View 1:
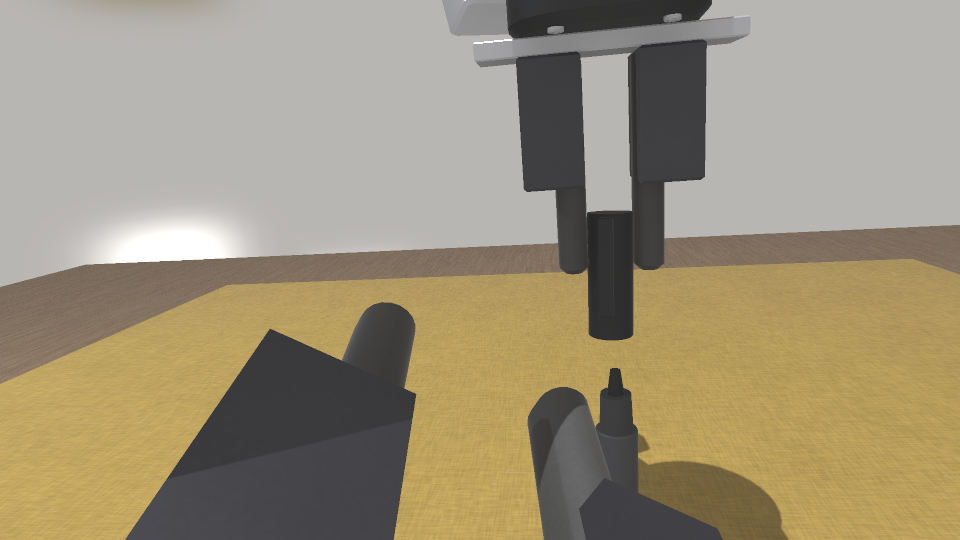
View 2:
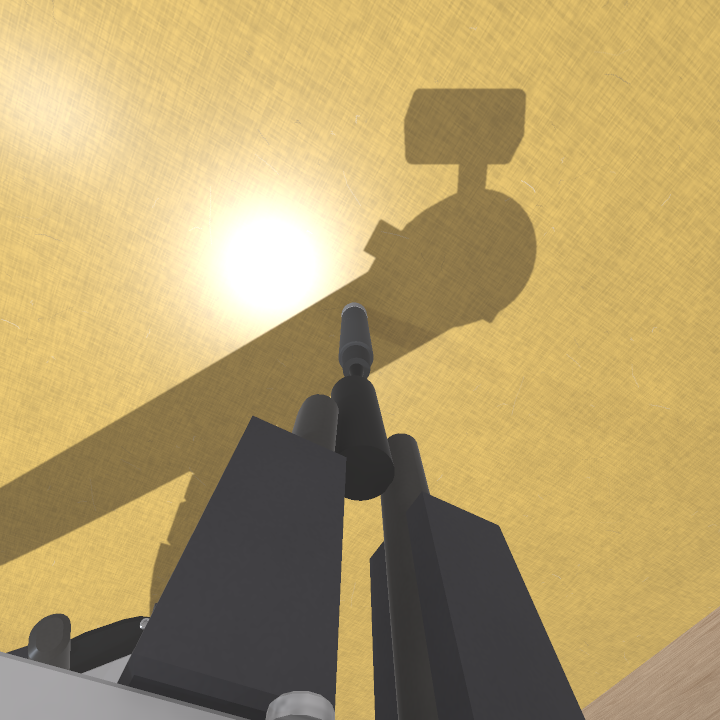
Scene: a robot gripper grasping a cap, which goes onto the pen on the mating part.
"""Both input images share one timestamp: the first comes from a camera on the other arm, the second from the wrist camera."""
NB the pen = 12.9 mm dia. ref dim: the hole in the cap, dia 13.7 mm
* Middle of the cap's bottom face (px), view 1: (610, 334)
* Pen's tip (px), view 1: (615, 369)
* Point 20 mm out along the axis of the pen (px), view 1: (614, 319)
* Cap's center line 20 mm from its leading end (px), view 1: (610, 281)
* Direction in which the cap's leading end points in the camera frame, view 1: [0.05, 0.98, 0.17]
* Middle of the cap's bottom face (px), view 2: (353, 395)
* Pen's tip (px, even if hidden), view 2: (356, 379)
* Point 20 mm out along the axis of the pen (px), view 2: (357, 403)
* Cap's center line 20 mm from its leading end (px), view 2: (356, 422)
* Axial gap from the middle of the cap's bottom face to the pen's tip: 1.45 cm
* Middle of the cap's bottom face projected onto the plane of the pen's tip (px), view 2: (353, 379)
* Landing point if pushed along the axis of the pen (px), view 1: (611, 370)
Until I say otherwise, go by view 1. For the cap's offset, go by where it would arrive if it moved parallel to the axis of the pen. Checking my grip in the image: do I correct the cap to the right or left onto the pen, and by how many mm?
Right, 1.4 mm
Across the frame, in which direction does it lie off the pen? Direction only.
left
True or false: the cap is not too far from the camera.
True
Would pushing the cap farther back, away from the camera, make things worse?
No
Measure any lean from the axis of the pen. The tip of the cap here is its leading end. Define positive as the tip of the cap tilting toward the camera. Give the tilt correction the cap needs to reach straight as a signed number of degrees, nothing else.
-3
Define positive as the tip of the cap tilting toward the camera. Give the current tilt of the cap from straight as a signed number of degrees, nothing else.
3
